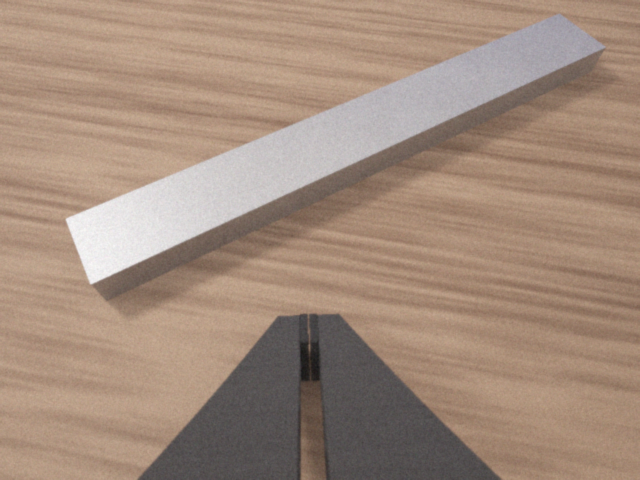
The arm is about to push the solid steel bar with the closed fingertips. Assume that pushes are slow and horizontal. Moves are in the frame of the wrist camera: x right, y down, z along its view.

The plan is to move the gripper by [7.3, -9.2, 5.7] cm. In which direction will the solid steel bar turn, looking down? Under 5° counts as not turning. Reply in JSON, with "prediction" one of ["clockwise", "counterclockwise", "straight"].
{"prediction": "counterclockwise"}
